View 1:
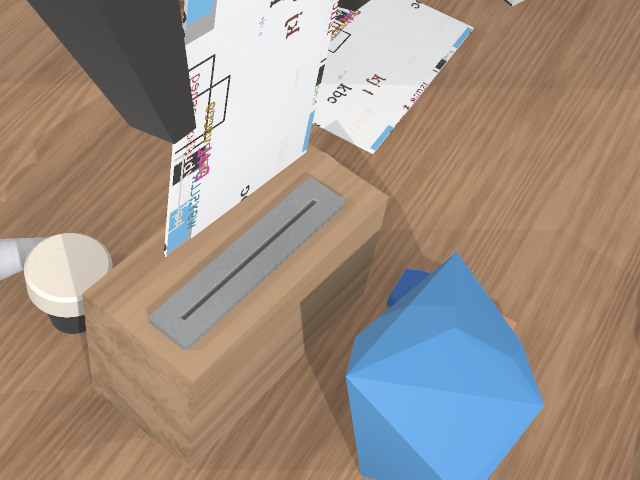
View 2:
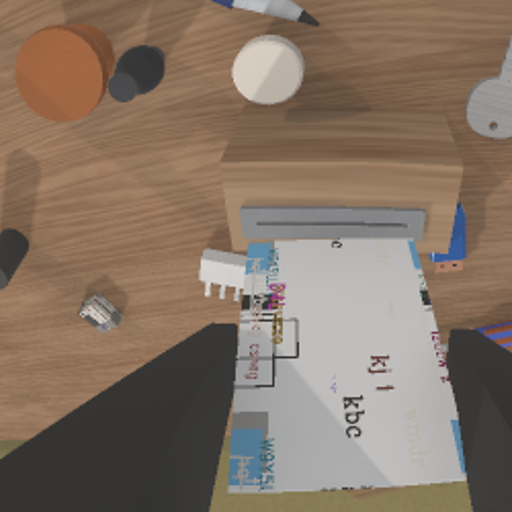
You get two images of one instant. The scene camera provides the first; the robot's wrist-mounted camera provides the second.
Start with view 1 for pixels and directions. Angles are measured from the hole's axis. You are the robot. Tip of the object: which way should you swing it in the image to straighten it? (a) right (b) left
a

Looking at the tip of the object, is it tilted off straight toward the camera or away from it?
Toward

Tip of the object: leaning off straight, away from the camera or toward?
Toward

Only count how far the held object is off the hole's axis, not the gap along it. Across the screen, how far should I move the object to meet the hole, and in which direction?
4.9 mm to the right

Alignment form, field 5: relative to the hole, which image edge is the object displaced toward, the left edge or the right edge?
Left edge

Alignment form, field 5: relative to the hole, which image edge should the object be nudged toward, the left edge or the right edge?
Right edge

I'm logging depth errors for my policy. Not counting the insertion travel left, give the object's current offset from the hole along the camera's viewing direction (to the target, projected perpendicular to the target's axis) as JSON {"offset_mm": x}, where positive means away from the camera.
{"offset_mm": 3.9}

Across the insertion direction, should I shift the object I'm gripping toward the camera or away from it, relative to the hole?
I should shift it toward the camera.

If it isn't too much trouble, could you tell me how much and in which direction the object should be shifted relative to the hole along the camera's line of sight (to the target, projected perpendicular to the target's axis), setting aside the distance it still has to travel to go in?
3.9 mm toward the camera
